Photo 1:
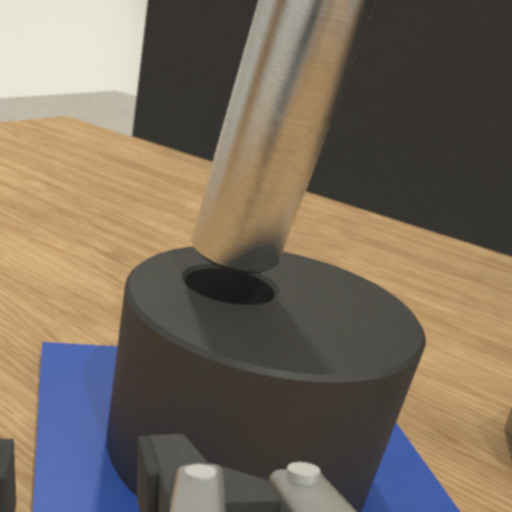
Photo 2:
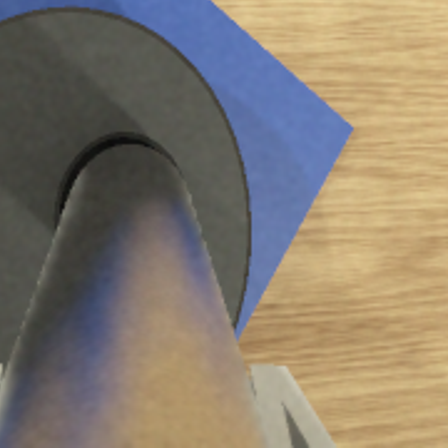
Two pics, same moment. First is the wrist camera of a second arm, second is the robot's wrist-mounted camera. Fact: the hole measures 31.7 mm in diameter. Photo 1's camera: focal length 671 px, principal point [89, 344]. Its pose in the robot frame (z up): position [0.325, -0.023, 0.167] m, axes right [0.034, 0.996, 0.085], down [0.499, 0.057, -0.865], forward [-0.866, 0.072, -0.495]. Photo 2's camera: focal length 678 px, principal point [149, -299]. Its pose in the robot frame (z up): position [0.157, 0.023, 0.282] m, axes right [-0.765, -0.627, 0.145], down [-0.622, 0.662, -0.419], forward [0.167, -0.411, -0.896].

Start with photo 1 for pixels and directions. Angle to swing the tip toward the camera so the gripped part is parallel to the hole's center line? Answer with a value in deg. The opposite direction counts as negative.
3.9

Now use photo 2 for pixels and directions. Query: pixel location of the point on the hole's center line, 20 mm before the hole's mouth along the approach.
[131, 233]

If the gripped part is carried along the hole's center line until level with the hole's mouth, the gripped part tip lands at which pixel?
[124, 206]

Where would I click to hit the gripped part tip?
[129, 218]

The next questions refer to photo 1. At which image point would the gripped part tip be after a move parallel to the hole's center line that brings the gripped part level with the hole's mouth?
[227, 282]

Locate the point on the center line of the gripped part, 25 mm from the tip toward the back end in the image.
[255, 185]

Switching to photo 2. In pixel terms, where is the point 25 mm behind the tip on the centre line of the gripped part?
[128, 250]

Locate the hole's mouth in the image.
[122, 211]

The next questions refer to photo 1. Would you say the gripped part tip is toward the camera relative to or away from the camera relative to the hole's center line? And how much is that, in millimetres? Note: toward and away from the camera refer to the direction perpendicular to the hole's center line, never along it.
1 mm toward

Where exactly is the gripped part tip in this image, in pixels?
[233, 253]

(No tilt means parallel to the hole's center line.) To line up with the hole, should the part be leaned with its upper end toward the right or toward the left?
Its upper end should be leaned toward the left.

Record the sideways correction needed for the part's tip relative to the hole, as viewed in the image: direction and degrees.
Right, 5.9°

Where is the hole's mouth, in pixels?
[230, 282]
